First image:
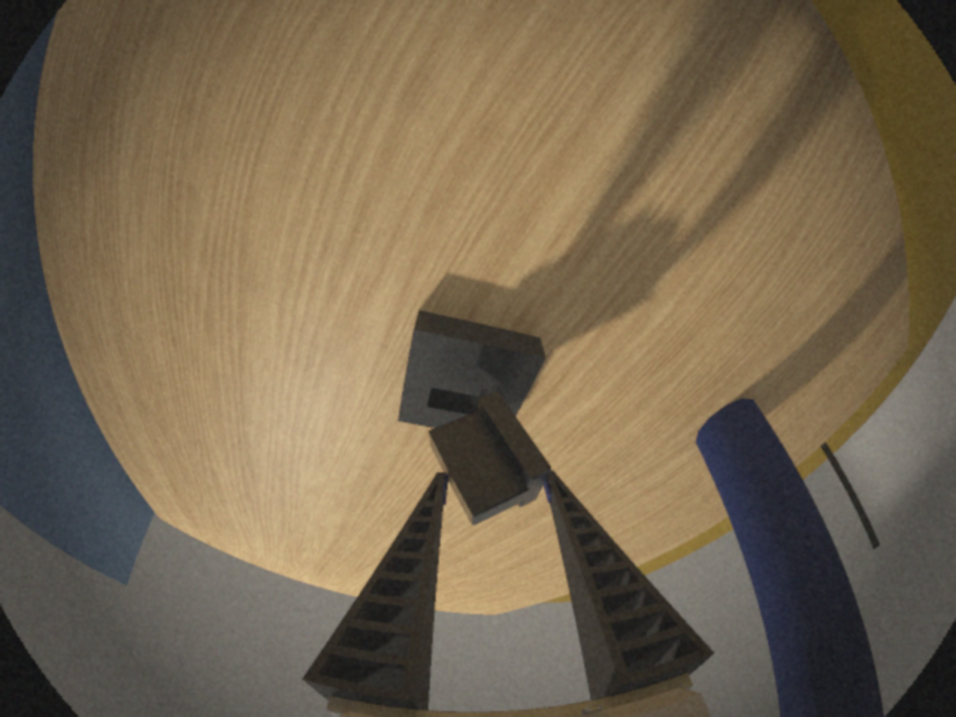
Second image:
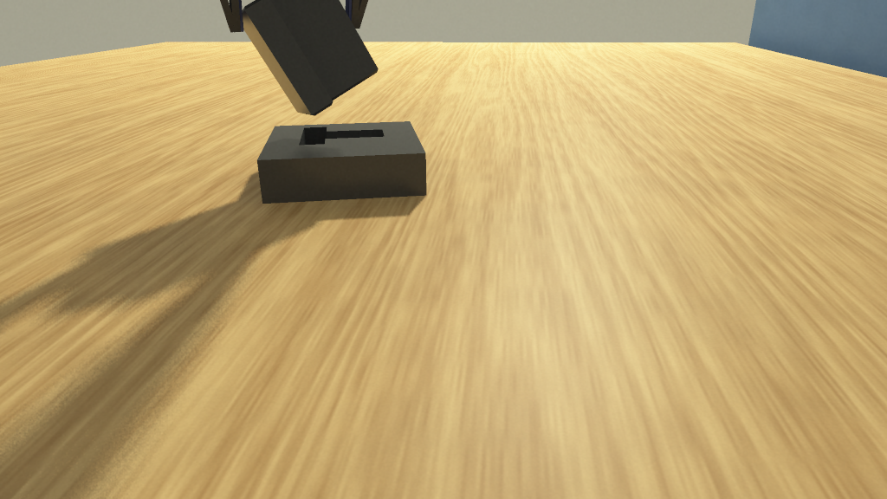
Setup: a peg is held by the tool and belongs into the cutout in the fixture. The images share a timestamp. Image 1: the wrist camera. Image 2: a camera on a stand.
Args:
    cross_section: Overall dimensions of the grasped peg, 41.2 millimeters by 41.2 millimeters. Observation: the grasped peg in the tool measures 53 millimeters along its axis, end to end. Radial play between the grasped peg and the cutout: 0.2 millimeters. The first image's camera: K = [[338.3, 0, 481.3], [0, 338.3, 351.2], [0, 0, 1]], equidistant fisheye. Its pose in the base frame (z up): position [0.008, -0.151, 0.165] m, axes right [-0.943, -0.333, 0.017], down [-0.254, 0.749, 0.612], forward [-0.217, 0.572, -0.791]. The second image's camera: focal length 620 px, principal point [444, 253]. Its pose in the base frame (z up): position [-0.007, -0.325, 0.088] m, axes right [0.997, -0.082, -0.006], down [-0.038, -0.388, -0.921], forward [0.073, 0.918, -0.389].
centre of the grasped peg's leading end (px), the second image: [340, 93]
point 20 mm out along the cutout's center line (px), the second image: [340, 94]
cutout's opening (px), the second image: [342, 134]
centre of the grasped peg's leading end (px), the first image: [462, 424]
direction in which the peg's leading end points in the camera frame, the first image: [-0.47, -0.64, 0.61]
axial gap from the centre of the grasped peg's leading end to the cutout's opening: 21.4 mm
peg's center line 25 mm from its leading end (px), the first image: [483, 459]
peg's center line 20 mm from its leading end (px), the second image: [318, 56]

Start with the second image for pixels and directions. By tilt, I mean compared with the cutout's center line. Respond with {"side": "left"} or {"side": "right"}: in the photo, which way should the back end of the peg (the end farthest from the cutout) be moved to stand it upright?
{"side": "right"}

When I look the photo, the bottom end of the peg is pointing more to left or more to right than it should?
right
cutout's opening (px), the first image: [461, 403]
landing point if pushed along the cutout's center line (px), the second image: [343, 136]
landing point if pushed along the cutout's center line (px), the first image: [463, 397]
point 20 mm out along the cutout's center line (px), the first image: [460, 428]

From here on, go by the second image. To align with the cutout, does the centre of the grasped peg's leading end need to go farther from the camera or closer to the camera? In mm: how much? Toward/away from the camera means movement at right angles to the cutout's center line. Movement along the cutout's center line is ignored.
5.5 mm farther

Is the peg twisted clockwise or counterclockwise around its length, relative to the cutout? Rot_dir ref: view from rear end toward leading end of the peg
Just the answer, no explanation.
counterclockwise

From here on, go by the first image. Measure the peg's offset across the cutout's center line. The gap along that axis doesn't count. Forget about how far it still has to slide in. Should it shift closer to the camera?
No
